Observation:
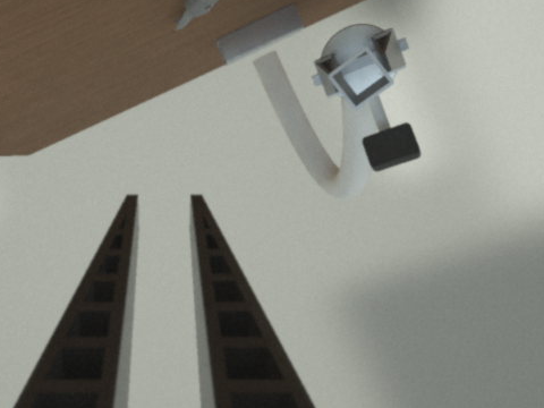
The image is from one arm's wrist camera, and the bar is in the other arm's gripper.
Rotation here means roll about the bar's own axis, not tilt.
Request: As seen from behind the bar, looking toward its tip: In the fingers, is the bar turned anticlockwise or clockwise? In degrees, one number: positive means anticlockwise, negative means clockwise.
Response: -16
